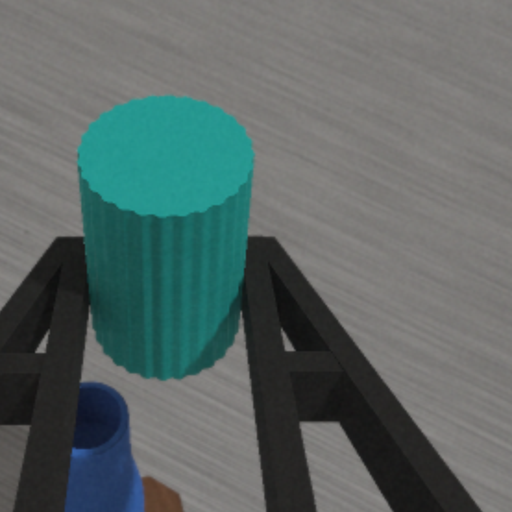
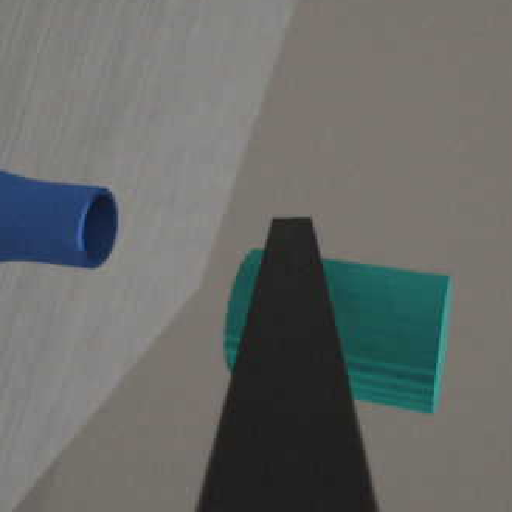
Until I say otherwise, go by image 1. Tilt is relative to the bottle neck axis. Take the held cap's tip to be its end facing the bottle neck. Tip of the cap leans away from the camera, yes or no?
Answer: Yes
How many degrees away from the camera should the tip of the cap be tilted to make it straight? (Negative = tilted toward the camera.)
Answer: -3°
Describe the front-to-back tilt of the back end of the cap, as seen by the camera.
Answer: Leaning toward the camera
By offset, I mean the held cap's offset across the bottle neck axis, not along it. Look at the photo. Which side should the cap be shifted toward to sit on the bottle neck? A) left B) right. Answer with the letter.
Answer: A
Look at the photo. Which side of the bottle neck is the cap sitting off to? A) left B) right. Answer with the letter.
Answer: B
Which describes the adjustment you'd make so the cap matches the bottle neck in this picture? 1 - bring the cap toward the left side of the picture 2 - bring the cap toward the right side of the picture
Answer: 1
